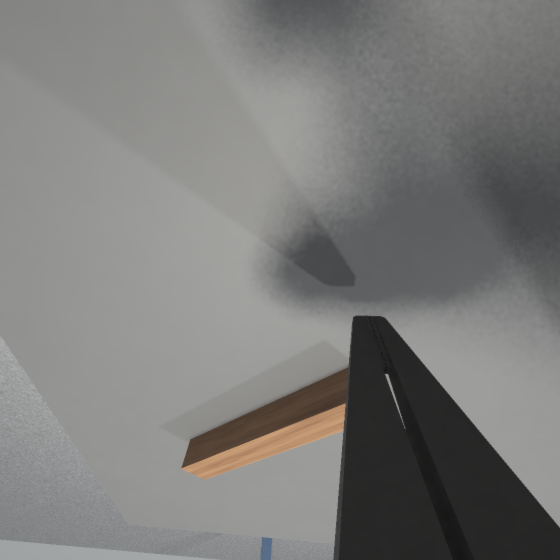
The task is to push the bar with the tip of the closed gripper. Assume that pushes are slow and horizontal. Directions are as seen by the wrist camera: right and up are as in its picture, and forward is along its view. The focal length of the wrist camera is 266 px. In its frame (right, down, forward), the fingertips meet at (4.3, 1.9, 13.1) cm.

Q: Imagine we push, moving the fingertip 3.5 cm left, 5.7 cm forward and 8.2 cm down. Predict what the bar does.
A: It slides, and turns clockwise by about 15° (seen from above).

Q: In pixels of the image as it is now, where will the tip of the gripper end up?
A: (291, 423)

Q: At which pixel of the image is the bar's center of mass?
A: (269, 429)
